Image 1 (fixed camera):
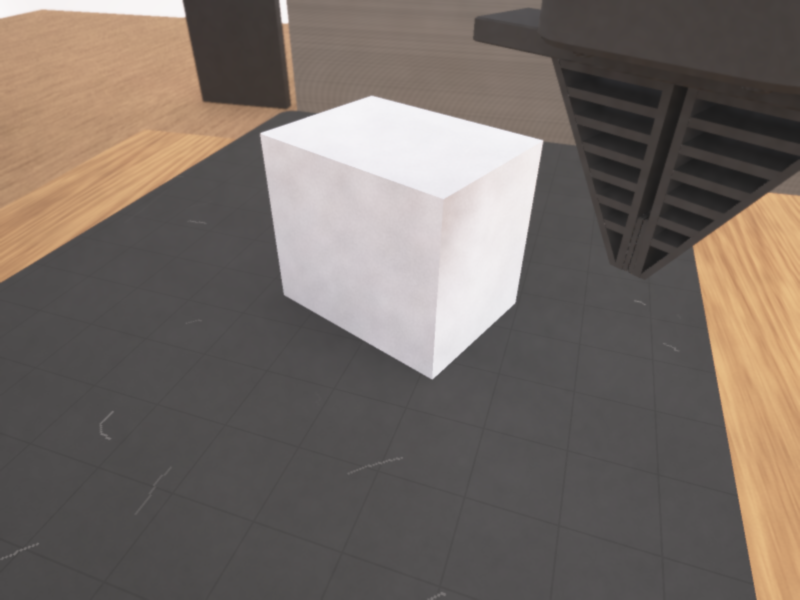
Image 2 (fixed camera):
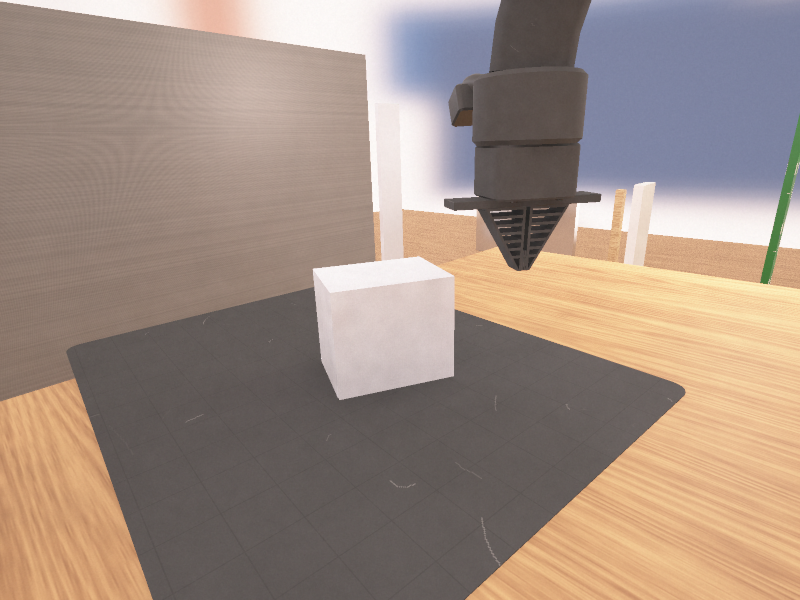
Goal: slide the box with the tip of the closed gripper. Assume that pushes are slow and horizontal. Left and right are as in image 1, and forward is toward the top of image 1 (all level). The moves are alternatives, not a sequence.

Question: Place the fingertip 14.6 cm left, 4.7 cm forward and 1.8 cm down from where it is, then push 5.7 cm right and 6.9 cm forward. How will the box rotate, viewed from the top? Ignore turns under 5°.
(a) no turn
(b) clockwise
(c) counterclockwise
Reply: b

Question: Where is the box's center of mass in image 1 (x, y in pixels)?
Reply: [399, 226]

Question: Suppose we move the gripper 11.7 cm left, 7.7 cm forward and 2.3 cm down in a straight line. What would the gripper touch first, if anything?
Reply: The box

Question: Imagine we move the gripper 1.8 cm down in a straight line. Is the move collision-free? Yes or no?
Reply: Yes

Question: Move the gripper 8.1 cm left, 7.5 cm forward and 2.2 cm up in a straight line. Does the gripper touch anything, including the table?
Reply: No
